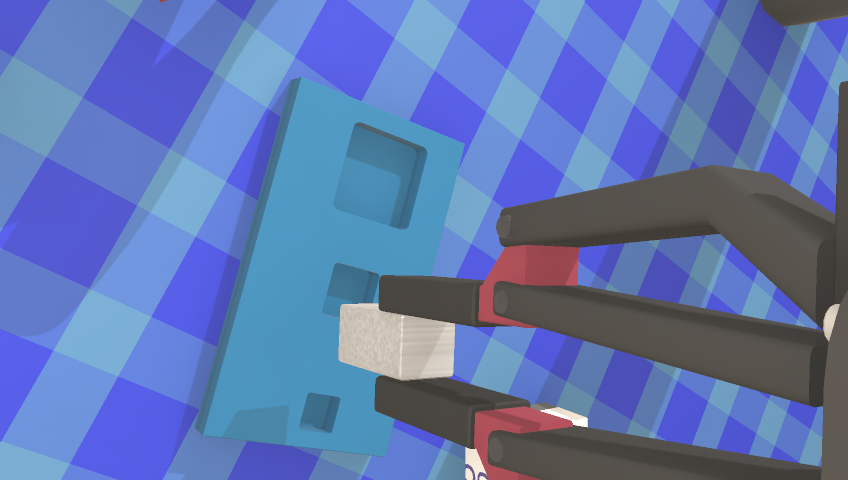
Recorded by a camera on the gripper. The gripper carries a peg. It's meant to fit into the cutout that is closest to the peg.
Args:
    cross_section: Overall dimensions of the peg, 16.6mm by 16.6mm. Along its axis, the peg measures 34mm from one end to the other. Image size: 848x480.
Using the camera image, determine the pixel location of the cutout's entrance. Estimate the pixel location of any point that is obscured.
(351, 293)
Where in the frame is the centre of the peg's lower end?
(364, 331)
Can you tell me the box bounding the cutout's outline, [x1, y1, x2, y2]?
[321, 261, 380, 324]
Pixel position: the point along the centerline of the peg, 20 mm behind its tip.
(399, 340)
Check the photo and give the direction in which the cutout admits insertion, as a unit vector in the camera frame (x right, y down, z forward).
[-0.53, -0.07, 0.84]
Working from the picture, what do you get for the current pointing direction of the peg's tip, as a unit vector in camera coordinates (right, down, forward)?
[-0.55, -0.01, 0.84]
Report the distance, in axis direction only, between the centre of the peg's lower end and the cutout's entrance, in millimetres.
24.5
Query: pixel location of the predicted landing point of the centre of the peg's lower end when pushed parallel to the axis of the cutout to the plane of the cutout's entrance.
(328, 319)
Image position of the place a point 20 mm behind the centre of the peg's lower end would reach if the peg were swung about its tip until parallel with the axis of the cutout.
(398, 344)
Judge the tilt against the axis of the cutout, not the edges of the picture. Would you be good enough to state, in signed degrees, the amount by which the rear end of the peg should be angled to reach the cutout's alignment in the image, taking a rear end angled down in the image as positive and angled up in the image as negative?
+3.5°
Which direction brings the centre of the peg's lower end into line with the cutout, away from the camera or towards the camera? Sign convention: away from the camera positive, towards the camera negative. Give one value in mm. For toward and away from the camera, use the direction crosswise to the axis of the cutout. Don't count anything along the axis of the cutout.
5.0
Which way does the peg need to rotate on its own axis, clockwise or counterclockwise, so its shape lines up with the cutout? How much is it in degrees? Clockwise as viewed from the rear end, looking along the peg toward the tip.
12.3 degrees clockwise
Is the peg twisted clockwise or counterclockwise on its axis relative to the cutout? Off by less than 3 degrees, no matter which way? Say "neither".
Counterclockwise
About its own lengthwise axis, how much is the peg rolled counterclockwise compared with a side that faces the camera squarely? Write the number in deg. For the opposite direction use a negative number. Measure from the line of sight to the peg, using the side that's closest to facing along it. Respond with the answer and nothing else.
12.6
